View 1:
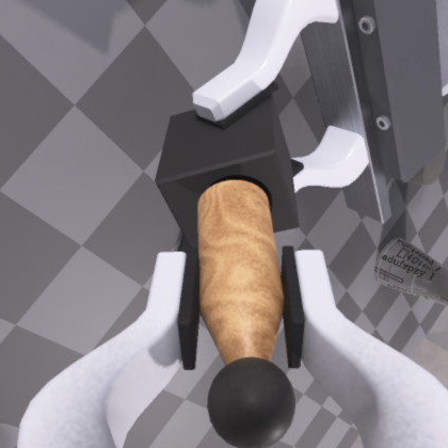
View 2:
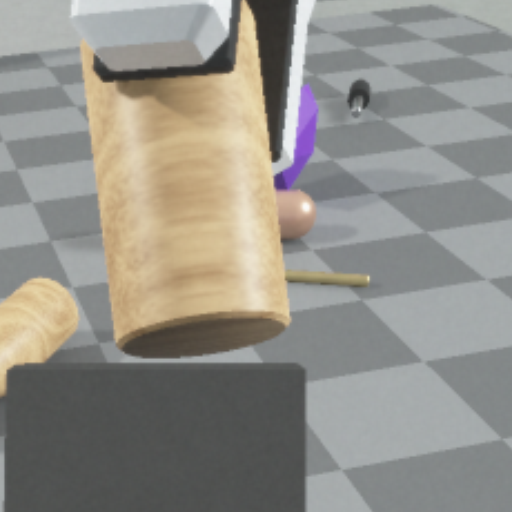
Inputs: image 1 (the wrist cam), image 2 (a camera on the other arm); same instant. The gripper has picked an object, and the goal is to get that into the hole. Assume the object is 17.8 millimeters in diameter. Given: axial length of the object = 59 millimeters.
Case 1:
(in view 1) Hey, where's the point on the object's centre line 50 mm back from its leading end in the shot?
x=250, y=398
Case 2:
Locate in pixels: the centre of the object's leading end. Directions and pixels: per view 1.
x=233, y=205
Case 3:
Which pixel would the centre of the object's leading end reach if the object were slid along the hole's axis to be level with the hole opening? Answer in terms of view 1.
x=233, y=192
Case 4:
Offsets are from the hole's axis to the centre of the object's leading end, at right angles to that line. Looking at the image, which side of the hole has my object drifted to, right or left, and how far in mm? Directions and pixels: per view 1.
Left, 1.3 mm
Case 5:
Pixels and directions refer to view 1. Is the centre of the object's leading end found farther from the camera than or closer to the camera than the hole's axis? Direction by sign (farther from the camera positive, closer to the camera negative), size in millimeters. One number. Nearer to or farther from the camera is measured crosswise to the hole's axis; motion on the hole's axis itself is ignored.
-3.7
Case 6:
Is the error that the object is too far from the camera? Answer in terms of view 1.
No
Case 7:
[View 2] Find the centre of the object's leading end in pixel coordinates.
x=203, y=339
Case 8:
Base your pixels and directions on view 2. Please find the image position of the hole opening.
x=164, y=393
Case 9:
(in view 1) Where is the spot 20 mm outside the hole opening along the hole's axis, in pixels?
x=236, y=256
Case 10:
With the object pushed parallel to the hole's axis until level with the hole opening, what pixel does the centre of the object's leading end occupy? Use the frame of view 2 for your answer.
x=202, y=393
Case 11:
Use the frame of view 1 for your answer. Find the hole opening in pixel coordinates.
x=237, y=203
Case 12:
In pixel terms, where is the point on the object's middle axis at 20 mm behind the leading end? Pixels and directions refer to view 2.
x=179, y=144
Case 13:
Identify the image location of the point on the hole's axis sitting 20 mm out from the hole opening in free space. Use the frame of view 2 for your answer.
x=166, y=199
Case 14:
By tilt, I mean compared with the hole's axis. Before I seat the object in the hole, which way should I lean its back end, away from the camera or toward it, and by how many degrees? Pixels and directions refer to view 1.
Toward the camera, by 6 degrees.
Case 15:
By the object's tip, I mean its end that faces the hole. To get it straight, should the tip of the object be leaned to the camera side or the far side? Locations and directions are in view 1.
Lean it 6° to the far side.
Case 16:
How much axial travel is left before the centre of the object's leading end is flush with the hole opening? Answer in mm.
5.5 mm
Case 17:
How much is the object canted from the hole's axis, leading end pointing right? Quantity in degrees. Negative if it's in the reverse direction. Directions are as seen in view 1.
-5
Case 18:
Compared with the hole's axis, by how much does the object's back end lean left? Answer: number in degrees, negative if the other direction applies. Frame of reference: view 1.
-5
